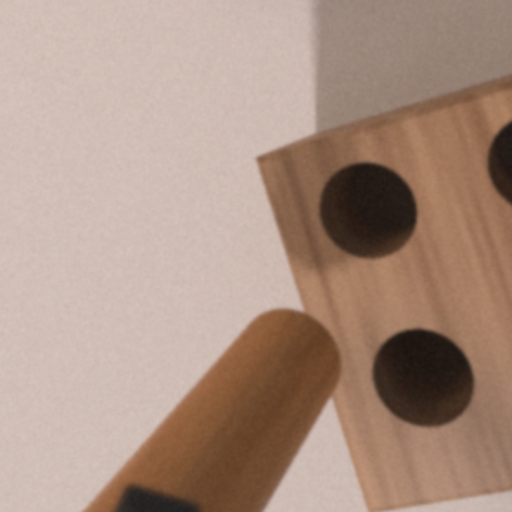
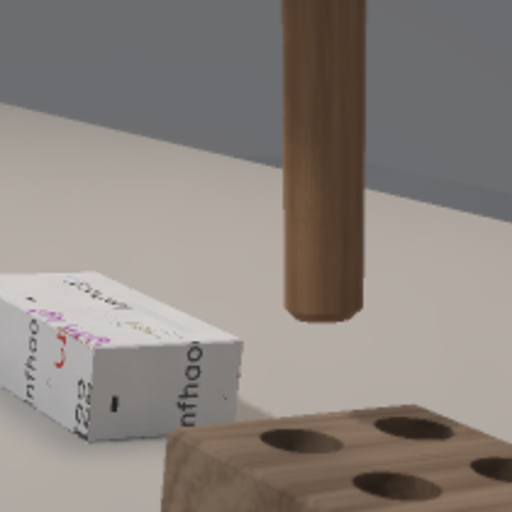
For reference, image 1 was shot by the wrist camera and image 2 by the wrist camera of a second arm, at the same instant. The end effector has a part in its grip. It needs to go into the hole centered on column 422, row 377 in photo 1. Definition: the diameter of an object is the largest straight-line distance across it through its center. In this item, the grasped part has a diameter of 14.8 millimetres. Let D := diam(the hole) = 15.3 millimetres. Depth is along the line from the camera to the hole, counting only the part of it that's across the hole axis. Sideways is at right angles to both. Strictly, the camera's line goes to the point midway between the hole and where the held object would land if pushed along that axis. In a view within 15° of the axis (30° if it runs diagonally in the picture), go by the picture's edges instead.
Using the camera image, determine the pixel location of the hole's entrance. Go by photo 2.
x=301, y=441

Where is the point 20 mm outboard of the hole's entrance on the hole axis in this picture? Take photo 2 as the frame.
x=314, y=333

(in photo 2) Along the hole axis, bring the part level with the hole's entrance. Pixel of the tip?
x=311, y=416

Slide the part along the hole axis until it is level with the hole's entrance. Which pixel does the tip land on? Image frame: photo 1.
x=320, y=320

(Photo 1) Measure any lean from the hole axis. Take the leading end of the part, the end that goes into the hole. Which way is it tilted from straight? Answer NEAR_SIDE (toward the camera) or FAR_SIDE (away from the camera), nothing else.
NEAR_SIDE

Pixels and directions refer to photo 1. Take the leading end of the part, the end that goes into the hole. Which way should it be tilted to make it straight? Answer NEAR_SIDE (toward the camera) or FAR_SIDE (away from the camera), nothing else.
FAR_SIDE

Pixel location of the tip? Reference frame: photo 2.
x=323, y=317

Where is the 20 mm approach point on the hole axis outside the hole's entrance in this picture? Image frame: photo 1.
x=406, y=420

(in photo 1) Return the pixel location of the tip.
x=293, y=353

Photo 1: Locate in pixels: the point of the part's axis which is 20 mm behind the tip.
x=251, y=411

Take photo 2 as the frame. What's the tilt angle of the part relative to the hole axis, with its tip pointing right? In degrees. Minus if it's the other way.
7
